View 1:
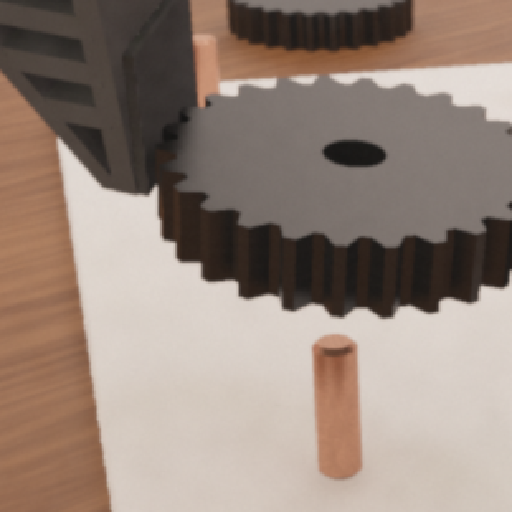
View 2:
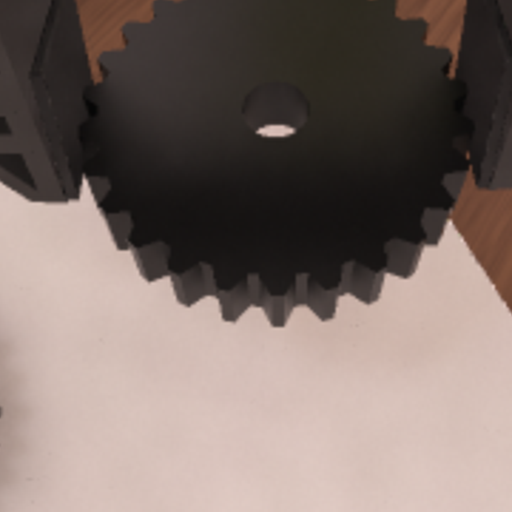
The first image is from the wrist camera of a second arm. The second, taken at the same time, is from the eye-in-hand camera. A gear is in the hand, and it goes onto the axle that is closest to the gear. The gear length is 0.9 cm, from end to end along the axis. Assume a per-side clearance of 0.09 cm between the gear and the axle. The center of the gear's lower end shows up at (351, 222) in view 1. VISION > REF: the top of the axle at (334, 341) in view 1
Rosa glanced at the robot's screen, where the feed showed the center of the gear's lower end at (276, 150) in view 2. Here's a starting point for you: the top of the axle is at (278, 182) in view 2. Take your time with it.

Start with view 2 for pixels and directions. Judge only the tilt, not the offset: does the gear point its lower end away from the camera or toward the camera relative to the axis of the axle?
toward

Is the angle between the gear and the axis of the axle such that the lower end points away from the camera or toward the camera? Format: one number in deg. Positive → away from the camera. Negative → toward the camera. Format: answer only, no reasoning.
-3

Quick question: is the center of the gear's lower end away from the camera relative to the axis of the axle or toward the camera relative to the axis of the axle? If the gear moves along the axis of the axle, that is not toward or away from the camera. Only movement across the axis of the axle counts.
toward

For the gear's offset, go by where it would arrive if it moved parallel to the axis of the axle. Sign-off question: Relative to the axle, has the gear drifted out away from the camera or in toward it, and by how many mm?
In toward the camera, 3.1 mm

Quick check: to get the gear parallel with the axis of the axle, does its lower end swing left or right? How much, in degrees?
left, 7°

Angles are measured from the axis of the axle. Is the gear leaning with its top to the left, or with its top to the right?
Top to the left

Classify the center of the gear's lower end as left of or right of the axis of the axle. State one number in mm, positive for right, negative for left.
-1.3
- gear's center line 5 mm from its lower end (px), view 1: (353, 185)
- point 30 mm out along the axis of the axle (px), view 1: (323, 108)
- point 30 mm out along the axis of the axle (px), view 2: (308, 67)
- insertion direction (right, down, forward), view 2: [-0.11, 0.52, 0.85]
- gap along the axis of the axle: 15.0 mm
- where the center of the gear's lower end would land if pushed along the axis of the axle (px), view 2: (265, 199)
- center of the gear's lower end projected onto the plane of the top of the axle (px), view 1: (356, 333)

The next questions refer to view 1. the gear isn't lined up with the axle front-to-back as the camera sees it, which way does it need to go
forward, toward the camera

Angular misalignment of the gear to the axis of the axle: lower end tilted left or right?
left

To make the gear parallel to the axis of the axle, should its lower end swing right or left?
right
